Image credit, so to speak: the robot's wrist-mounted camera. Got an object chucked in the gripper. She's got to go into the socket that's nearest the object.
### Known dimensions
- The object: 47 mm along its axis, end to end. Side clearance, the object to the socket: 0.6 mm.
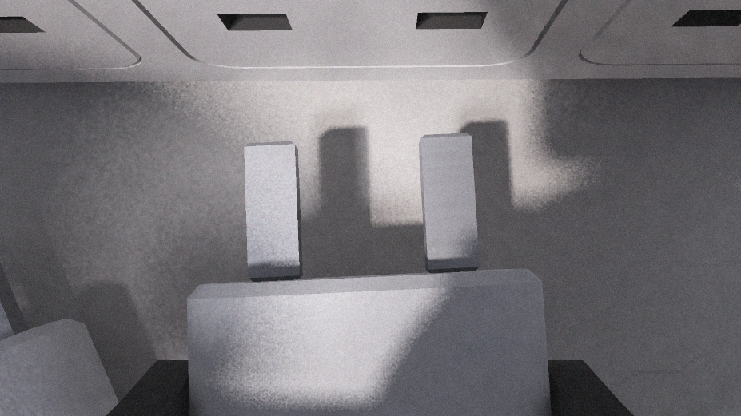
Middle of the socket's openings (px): (352, 21)
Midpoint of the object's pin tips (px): (357, 140)
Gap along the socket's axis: 11.5 mm
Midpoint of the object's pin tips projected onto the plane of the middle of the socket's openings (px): (358, 51)

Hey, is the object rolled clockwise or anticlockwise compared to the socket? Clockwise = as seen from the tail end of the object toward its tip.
Clockwise

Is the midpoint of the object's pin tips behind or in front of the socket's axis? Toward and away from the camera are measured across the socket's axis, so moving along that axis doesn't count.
Behind

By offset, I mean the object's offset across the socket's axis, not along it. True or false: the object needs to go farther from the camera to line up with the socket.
False
